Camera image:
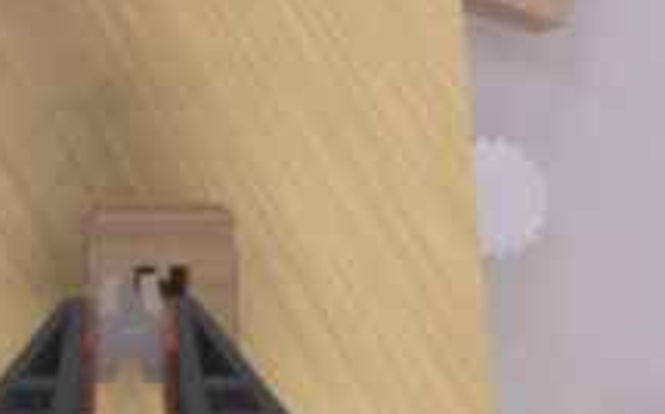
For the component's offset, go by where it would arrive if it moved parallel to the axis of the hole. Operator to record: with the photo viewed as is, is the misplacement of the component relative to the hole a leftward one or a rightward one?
Leftward
